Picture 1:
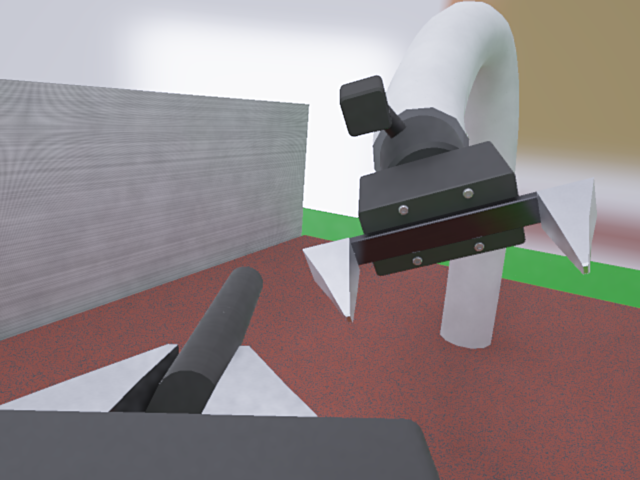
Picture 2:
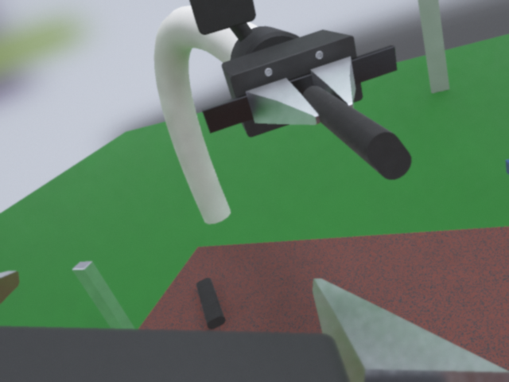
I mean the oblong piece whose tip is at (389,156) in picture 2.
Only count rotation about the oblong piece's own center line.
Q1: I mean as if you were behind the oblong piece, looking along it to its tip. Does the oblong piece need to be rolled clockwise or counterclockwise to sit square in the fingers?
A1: Counterclockwise
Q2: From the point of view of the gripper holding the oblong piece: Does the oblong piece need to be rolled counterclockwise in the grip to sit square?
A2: Yes
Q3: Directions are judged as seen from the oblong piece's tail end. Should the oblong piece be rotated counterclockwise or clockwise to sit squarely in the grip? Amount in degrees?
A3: 26° counterclockwise
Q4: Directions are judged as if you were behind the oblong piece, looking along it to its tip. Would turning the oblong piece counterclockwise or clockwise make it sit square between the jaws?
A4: Counterclockwise
